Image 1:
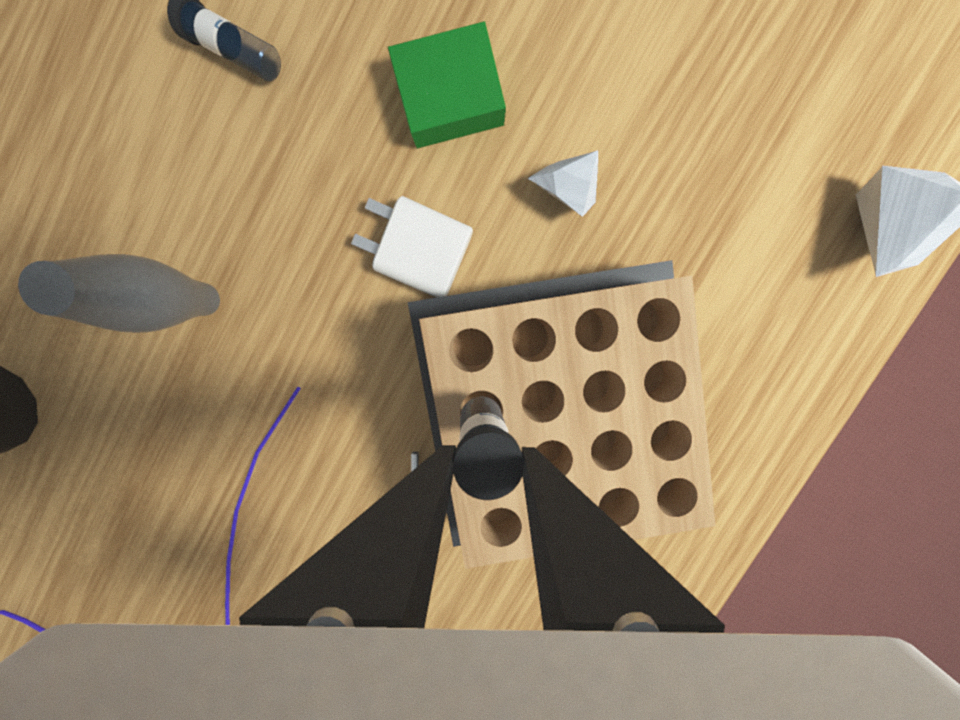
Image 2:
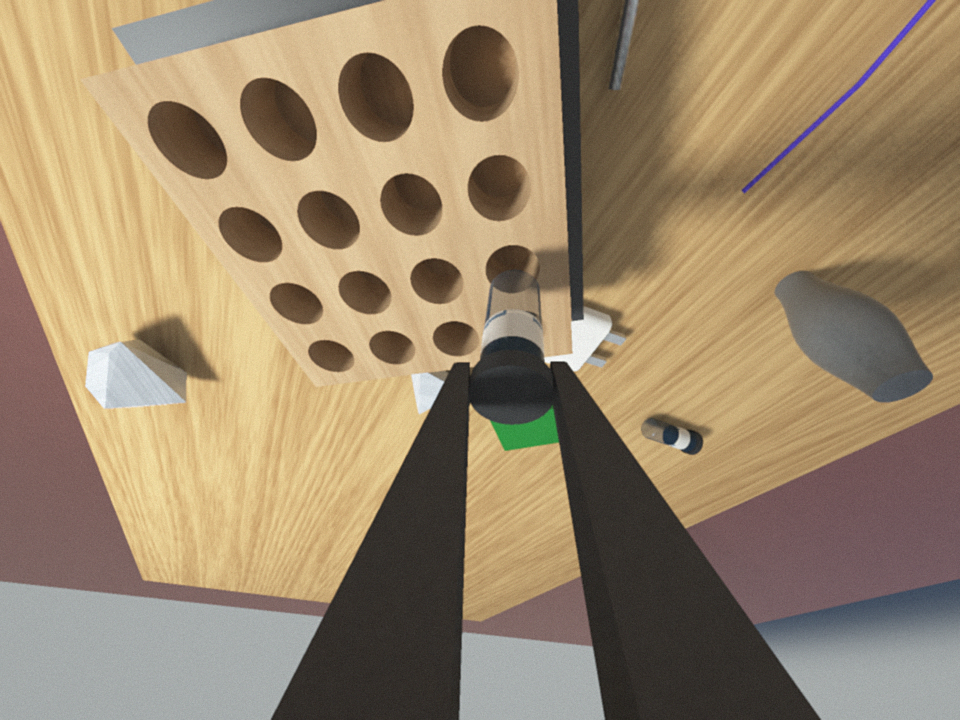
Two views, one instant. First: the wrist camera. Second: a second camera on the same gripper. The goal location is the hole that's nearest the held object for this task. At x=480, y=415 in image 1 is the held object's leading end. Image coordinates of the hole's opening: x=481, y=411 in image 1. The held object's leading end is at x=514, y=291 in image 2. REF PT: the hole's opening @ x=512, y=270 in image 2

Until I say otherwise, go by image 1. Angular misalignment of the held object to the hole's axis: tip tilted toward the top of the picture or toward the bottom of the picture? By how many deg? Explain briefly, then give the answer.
Tip at x=480, y=415
30 mm back along its center line: x=485, y=442
If it were straight, that would be at x=480, y=438
The difference has a component of 3.5 px toward the bottom of the picture
At about 2.8 px/mm, that's 3.5 / 2.8 = 1.2 mm
Its back end leans asin(1.2 / 30) = 2° that way, so its tip points toward the top of the picture
Answer: 2° up

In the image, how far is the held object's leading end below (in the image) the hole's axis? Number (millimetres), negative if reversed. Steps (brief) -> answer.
Tip at x=480, y=415, hole at x=481, y=411
Gap along the axis ≈ 11.9 mm
Pushed straight in, it lands at x=481, y=409
Its miss has a component of 2.7 px toward the top of the picture
Scale that way ≈ 2.13 px/mm
Offset = 2.7 / 2.13 = 1.3 mm
Answer: -1.3

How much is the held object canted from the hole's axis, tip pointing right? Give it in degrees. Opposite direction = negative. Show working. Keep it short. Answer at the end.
Tip at x=480, y=415
30 mm back along its center line: x=485, y=442
If it were straight, that would be at x=480, y=438
The difference has a component of 4.8 px right
At about 2.9 px/mm, that's 4.8 / 2.9 = 1.7 mm
Its back end leans asin(1.7 / 30) = 3° that way, so its tip points left
Answer: -3
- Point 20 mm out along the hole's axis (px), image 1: x=481, y=424
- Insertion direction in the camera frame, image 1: [-0.03, -0.12, 0.99]
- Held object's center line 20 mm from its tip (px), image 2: x=513, y=325
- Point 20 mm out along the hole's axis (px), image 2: x=514, y=301
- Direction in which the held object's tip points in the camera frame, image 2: [0.06, -0.66, 0.75]
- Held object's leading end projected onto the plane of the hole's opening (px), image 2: x=513, y=273
